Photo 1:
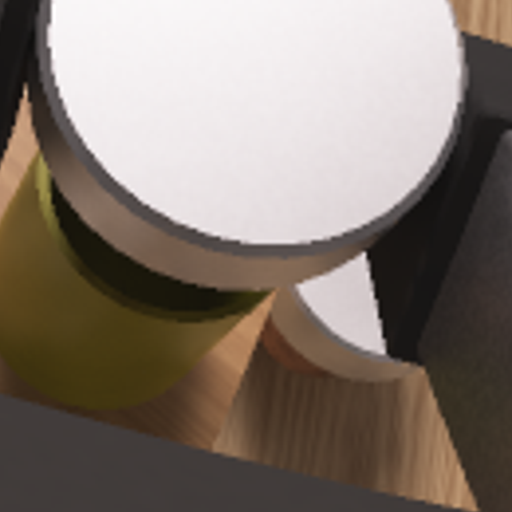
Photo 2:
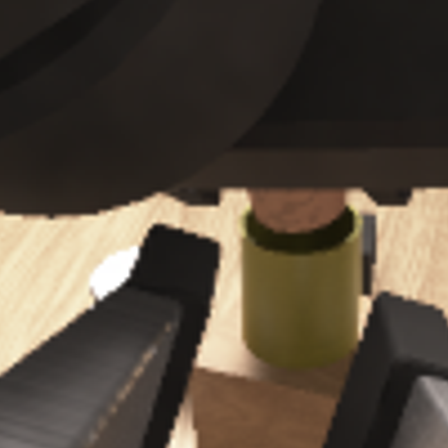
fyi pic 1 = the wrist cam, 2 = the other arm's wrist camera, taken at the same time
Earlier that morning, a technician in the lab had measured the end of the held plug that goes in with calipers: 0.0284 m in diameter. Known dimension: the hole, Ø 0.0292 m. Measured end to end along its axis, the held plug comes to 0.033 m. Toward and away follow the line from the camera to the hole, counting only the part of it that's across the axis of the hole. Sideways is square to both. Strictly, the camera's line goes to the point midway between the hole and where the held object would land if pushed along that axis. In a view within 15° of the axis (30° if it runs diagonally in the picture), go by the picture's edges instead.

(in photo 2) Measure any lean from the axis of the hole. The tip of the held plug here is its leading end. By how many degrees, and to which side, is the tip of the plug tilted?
7° to the right
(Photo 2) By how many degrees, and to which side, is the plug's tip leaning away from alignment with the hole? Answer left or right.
7 degrees, right
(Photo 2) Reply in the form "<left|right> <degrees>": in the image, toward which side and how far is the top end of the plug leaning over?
left 7
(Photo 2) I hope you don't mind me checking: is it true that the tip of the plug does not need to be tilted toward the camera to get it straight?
No
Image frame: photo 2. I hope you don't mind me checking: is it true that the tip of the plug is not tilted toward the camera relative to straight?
Yes
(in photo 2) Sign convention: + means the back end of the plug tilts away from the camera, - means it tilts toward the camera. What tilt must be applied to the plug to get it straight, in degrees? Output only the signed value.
+6
